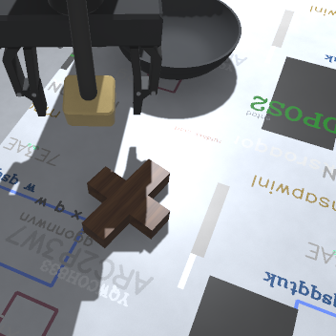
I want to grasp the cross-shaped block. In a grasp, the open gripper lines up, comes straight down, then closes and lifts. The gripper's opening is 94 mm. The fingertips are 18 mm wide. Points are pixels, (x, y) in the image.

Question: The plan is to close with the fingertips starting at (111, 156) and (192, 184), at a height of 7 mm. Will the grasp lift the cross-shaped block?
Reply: Yes
